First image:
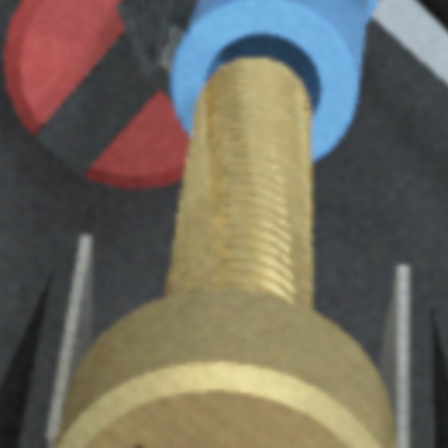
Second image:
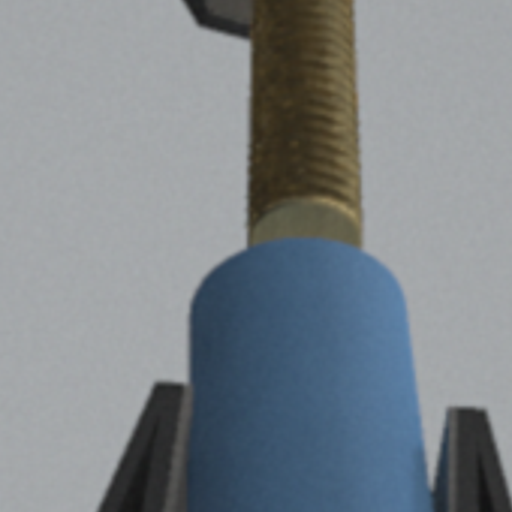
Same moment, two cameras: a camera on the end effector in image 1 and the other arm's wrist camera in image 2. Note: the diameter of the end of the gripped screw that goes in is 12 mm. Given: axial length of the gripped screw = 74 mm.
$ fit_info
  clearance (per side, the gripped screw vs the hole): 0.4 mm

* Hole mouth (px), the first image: x=262, y=88
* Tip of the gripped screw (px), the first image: x=253, y=109
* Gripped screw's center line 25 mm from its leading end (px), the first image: x=245, y=210
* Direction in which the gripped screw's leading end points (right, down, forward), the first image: [0.11, -0.41, 0.91]
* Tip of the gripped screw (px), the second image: x=304, y=243
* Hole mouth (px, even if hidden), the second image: x=297, y=314
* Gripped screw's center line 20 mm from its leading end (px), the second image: x=303, y=108
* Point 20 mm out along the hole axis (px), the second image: x=289, y=175
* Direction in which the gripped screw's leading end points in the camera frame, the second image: [-0.03, 0.77, -0.63]
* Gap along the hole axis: 10.9 mm
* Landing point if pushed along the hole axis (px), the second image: x=309, y=321
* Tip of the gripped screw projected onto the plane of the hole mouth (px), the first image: x=263, y=75
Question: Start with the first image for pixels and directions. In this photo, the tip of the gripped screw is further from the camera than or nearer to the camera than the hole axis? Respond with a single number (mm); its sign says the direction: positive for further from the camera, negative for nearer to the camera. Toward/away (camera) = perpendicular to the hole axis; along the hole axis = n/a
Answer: -1.5
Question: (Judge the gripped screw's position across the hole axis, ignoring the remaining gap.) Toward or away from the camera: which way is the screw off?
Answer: Toward the camera
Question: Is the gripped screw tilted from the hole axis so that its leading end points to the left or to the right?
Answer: Left
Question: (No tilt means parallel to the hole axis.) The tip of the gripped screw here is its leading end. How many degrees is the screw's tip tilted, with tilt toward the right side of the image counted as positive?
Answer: -3.9°
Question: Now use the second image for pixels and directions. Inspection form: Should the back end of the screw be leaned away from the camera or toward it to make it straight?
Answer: The back end should be leaned 3.1° away from the camera.
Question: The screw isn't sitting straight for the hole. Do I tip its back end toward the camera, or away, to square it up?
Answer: Away
